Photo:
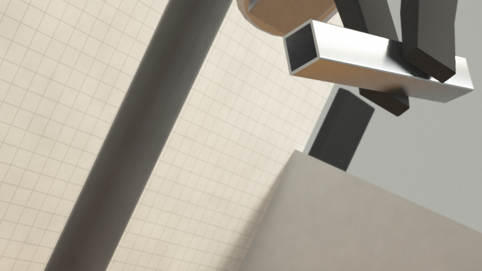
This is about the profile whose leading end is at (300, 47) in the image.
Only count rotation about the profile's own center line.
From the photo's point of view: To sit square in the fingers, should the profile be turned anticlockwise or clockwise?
anticlockwise
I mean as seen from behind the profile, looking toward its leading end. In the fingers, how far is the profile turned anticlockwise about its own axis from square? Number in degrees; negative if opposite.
11
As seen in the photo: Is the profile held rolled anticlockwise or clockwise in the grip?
clockwise
